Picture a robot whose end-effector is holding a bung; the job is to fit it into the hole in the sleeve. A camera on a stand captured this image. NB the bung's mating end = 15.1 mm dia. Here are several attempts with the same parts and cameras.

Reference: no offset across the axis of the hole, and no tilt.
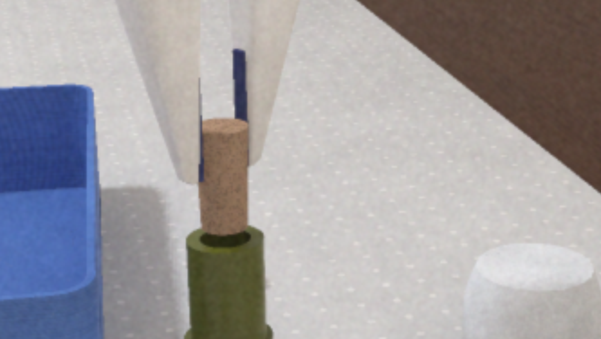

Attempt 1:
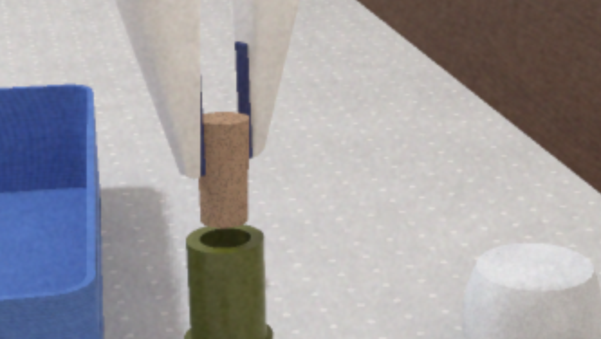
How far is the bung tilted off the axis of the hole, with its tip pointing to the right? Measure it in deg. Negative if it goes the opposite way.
-1
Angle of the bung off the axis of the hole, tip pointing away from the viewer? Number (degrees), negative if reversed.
-4
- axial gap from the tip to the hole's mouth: 6 mm

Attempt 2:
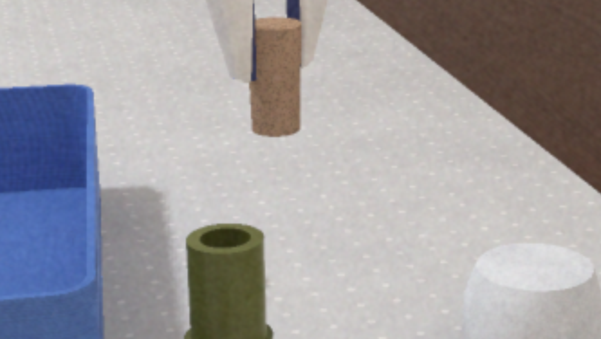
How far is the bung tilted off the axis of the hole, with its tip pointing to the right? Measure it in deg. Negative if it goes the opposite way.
0
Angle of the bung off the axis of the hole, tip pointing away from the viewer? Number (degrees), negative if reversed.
0
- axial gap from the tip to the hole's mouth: 36 mm

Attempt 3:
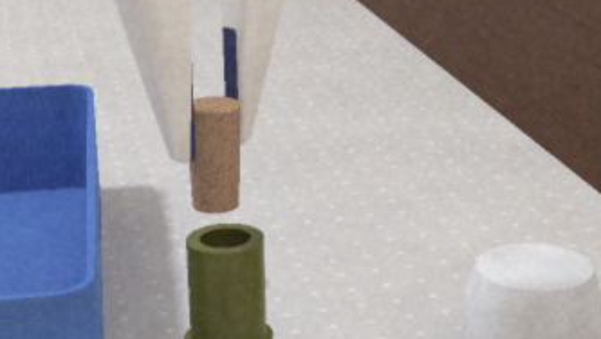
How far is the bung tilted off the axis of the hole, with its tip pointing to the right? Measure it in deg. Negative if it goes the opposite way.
0
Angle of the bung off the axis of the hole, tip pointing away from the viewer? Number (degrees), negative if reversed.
2
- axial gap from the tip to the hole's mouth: 10 mm

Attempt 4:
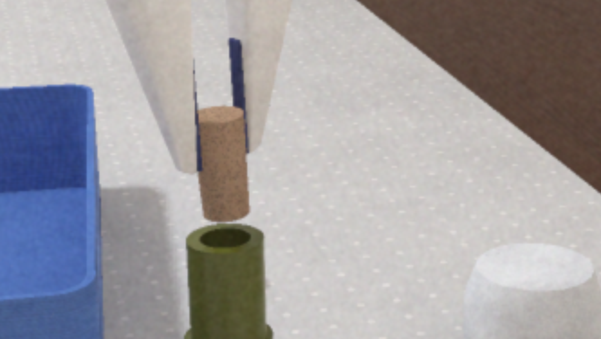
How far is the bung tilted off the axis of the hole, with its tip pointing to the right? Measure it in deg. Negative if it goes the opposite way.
3
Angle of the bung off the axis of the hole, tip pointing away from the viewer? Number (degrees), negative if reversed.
1
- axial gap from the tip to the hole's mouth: 6 mm

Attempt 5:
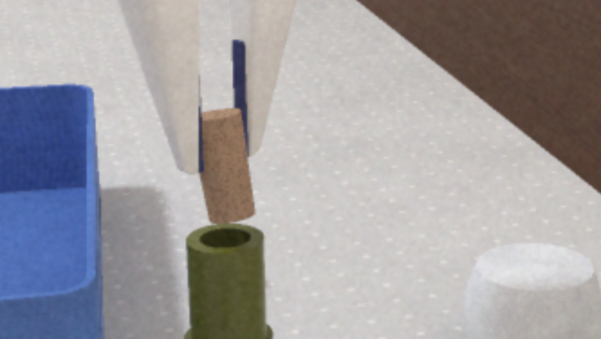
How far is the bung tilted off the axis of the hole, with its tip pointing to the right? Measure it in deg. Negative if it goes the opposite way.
8
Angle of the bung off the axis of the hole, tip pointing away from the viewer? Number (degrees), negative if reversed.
-7
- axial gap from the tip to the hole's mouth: 7 mm
